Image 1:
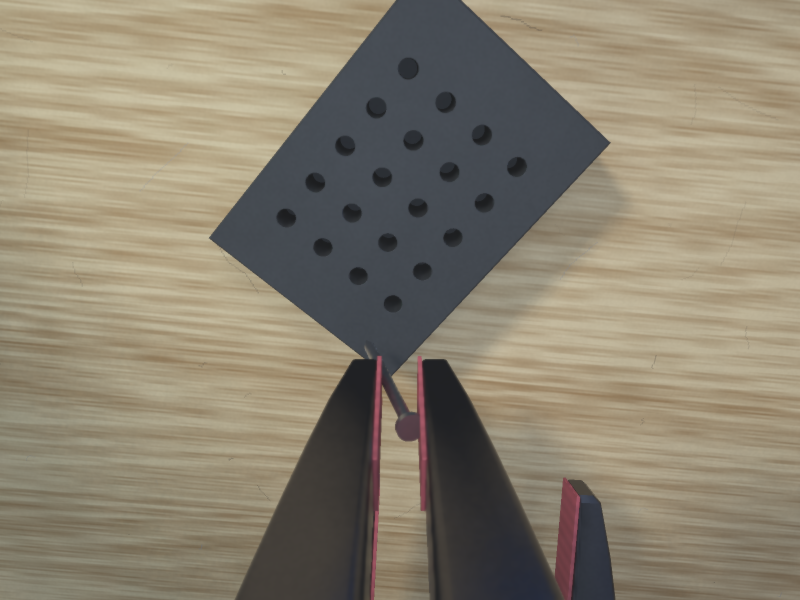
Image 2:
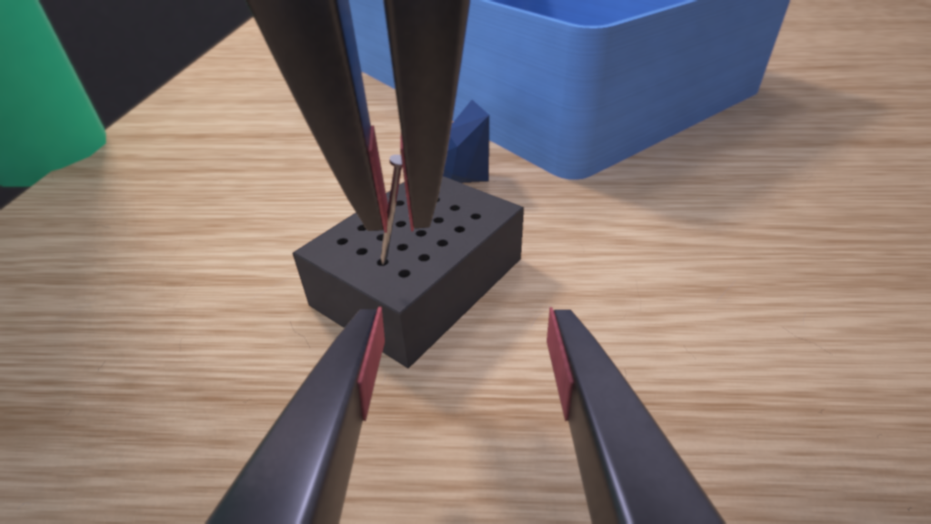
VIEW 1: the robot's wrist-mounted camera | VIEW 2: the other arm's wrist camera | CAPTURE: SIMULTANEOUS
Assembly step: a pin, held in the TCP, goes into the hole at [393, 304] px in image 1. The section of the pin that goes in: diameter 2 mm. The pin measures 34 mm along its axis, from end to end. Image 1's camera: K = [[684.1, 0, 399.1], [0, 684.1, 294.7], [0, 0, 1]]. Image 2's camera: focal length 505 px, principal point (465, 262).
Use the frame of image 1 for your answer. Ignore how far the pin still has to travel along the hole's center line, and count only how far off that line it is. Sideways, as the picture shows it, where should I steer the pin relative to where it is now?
Further right
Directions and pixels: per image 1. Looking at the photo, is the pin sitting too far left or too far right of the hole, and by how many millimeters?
Too far left, 5 mm
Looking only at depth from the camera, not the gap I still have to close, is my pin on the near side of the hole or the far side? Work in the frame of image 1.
It's on the far side.
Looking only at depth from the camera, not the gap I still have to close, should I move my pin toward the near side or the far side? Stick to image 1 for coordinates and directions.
Toward the near side.
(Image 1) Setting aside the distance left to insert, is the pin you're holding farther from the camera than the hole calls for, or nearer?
Farther
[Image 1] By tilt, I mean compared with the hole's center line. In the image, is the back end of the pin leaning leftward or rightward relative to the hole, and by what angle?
Rightward, 13.9°
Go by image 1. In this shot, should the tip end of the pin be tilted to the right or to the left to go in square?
It should be tilted to the right.
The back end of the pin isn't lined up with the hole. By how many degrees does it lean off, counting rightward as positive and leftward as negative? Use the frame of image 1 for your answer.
+13.9°
